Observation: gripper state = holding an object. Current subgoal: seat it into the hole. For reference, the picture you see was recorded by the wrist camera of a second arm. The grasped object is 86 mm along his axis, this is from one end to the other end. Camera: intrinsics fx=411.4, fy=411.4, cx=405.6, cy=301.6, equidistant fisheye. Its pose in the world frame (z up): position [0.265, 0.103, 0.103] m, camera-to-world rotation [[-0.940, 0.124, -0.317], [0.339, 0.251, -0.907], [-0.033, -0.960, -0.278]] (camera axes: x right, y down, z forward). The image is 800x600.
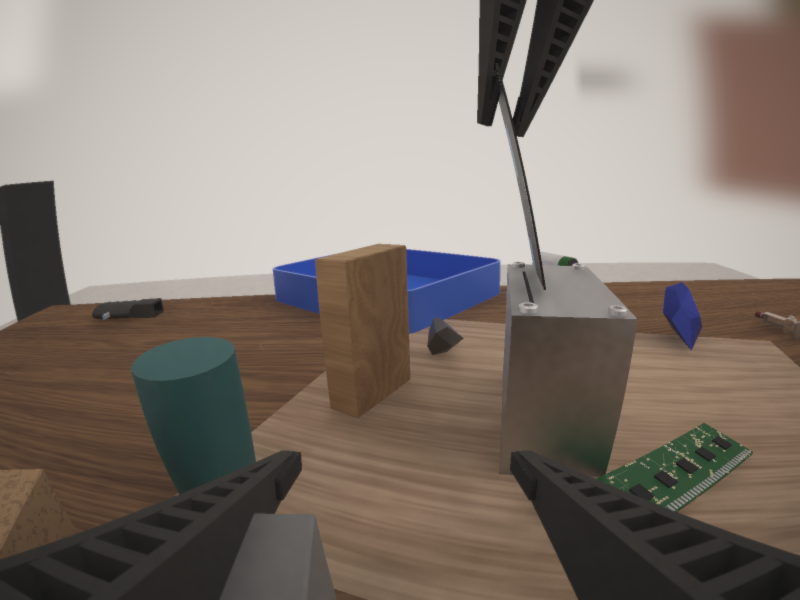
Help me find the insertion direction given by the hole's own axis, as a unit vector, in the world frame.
[0.00, 0.00, -1.00]

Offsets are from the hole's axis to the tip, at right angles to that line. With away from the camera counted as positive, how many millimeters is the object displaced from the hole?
14.6 mm

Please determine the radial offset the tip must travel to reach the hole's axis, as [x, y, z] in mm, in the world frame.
[12.6, 8.8, 0.0]

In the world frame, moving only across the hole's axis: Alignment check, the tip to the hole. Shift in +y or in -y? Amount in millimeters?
+y, 8.8 mm

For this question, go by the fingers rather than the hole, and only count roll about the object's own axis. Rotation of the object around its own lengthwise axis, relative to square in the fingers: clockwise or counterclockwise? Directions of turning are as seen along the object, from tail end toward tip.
clockwise

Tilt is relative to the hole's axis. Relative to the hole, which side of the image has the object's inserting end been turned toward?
Right

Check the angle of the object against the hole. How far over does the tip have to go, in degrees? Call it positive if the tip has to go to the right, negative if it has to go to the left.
-11°

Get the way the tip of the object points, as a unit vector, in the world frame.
[-0.16, 0.12, -0.98]

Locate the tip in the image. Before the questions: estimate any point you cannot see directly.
[538, 275]

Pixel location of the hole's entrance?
[527, 285]

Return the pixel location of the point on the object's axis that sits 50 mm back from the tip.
[517, 161]

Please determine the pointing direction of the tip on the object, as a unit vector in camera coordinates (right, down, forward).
[0.22, 0.95, 0.21]

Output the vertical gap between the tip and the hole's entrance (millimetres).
0.9 mm

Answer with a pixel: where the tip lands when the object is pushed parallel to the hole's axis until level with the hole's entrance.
[538, 278]
